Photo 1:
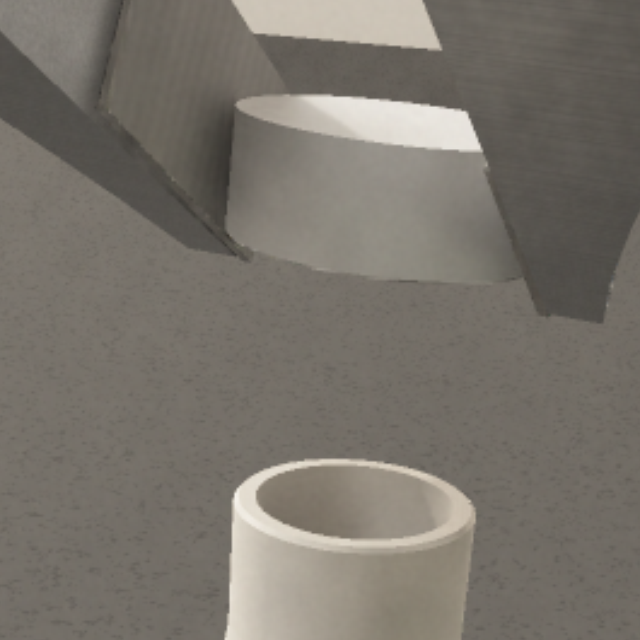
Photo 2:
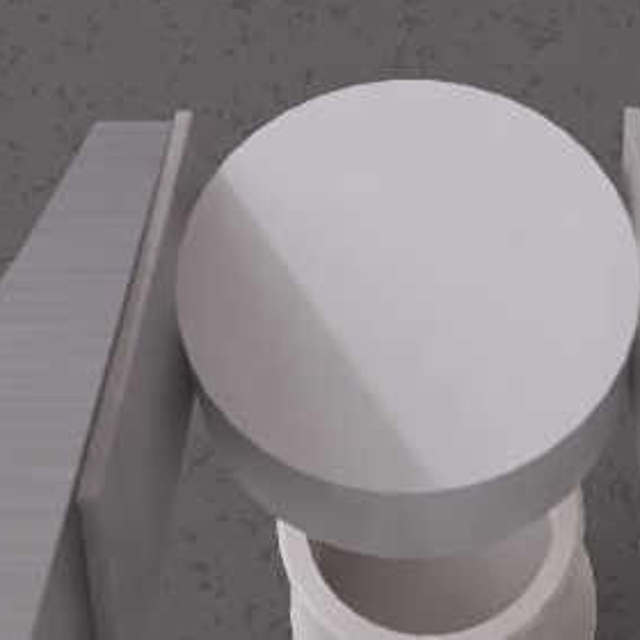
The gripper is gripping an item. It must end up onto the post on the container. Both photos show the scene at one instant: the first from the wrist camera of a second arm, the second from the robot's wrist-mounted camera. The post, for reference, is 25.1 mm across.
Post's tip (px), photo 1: [354, 500]
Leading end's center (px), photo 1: [382, 245]
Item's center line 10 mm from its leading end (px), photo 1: [396, 137]
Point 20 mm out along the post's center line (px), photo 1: [370, 307]
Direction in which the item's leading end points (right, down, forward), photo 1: [-0.10, 0.88, 0.46]
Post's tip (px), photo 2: [429, 508]
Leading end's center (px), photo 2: [411, 349]
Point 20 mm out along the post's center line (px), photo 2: [415, 411]
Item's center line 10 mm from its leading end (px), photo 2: [408, 281]
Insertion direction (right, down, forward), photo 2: [0.05, 0.57, 0.82]
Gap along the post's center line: 25.5 mm
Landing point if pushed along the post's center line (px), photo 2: [429, 480]
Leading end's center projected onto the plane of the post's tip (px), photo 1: [361, 492]
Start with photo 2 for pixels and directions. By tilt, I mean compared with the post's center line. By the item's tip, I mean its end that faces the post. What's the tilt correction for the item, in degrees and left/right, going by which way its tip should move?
2° right
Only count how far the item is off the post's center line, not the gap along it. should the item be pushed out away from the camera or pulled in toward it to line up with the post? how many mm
pulled in toward the camera, 2.3 mm
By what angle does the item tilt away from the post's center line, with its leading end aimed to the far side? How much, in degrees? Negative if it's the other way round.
-1
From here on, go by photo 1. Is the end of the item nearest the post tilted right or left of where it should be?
left
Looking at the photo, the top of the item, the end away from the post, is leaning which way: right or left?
right
